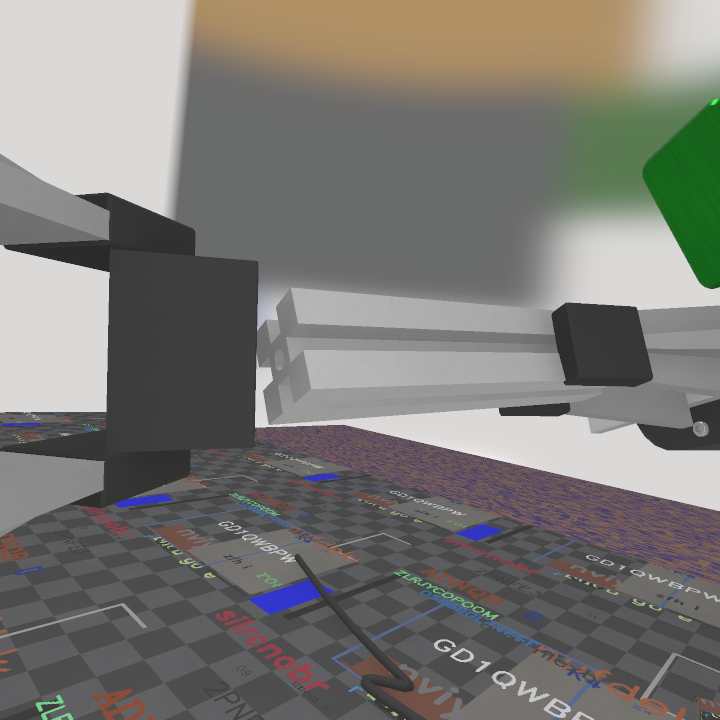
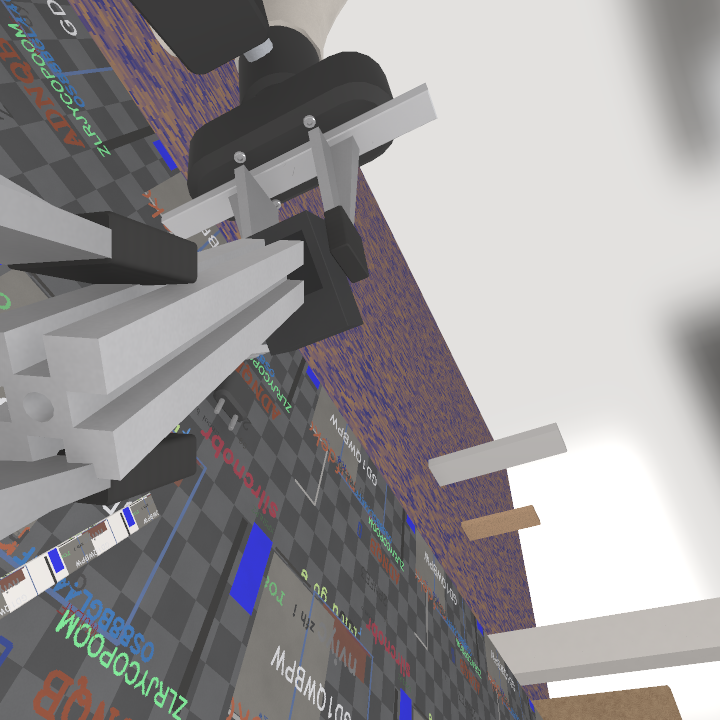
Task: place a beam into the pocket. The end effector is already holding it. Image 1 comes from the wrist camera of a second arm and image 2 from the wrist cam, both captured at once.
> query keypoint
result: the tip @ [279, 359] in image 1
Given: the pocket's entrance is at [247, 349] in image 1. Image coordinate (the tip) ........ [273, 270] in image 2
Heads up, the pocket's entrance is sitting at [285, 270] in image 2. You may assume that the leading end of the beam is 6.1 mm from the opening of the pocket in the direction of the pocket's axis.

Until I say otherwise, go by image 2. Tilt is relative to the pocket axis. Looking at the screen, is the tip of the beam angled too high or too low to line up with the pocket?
Too high
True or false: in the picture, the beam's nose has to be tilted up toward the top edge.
False
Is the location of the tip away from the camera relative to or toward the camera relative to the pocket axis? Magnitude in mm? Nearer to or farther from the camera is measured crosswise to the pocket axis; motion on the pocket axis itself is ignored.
Away, 1.5 mm
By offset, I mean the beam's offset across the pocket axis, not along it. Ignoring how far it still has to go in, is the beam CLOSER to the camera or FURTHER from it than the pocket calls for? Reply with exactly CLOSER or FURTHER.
FURTHER
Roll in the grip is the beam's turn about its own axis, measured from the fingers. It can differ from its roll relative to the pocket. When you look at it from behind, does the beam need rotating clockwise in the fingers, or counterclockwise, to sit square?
counterclockwise
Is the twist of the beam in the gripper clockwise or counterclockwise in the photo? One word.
clockwise
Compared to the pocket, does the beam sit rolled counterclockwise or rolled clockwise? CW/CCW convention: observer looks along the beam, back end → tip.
Clockwise
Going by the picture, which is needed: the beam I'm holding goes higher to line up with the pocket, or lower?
higher
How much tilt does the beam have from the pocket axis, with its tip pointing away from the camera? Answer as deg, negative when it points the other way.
+8.7
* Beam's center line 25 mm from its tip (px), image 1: [384, 359]
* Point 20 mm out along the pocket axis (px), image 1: [348, 352]
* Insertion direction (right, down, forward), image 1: [-0.95, -0.02, -0.31]
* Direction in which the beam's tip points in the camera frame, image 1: [-0.84, 0.00, -0.55]
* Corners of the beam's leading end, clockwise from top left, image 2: [242, 238], [303, 240], [304, 302], [245, 299]
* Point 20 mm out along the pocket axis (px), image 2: [259, 265]
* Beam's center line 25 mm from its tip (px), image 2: [247, 286]
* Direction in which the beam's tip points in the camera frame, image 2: [0.13, -0.33, 0.93]
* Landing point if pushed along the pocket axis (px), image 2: [281, 272]
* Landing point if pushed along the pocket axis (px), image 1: [246, 358]
